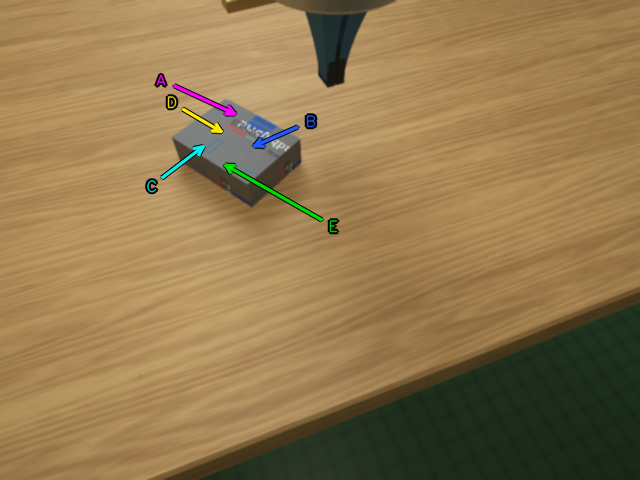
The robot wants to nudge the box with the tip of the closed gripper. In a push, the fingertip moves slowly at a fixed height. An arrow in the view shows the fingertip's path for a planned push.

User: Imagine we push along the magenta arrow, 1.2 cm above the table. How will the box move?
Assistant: It slides, and turns clockwise by about 15° (seen from above).
